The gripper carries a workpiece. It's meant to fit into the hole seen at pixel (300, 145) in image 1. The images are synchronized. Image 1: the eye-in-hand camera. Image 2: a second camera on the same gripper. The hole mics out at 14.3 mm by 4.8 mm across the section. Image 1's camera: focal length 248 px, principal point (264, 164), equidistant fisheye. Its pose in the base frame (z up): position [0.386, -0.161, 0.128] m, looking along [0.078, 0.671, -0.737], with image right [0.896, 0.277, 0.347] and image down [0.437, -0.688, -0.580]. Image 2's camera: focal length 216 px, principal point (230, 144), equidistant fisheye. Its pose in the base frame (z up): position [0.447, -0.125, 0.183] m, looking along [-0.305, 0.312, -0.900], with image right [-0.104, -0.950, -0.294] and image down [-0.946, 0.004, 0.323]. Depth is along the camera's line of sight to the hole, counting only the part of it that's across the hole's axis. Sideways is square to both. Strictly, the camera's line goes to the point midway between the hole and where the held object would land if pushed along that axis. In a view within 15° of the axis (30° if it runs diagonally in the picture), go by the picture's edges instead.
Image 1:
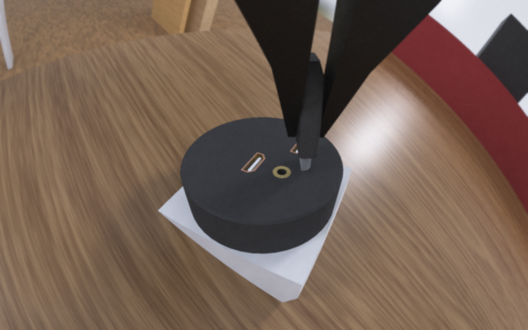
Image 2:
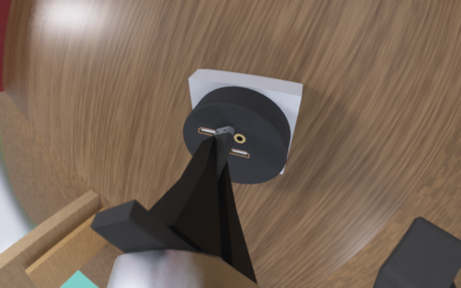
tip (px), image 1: (304, 161)
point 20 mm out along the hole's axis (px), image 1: (304, 112)
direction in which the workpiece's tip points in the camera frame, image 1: [0.04, 0.76, 0.65]
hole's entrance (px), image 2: (207, 131)
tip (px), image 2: (224, 129)
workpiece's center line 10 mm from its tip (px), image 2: (219, 139)
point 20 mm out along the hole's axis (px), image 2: (196, 150)
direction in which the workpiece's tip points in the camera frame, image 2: [0.30, -0.69, 0.66]
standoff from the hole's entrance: 1.9 mm
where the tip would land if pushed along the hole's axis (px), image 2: (225, 127)
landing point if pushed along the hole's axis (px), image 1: (303, 164)

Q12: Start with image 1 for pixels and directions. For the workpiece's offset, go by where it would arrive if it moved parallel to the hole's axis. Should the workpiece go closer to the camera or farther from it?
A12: Farther

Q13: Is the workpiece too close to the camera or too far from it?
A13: Too close

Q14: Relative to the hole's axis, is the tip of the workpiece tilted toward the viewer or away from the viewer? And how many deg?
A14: 1 deg away

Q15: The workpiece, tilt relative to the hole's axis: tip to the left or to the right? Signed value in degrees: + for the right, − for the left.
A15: 2

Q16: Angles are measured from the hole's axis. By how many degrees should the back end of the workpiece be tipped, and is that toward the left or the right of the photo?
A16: 2°, toward the right.

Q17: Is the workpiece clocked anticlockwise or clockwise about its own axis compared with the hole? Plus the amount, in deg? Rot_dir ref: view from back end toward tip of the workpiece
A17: 28 deg anticlockwise

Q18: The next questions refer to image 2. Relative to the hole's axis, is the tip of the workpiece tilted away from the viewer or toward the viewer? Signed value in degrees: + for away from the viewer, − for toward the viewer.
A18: -1
